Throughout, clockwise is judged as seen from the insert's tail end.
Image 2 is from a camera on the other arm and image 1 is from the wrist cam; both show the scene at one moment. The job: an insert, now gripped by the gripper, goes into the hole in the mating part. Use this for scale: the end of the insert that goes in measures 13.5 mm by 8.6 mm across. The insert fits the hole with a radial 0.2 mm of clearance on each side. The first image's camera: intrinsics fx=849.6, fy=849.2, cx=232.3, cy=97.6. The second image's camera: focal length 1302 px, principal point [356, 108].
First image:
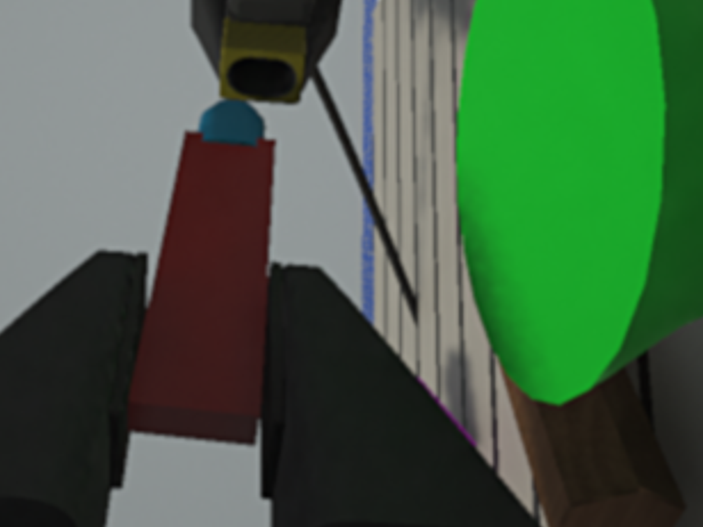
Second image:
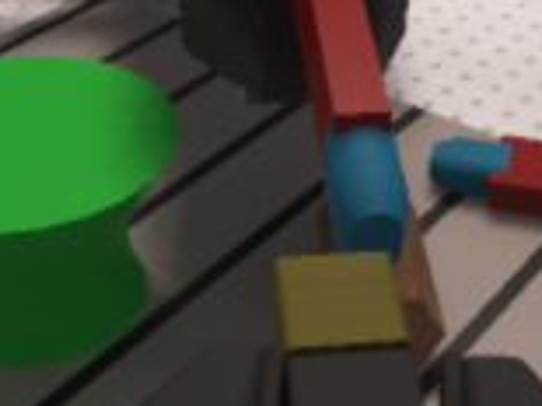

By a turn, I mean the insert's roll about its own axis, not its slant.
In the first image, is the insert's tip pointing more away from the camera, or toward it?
away
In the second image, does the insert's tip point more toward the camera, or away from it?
toward
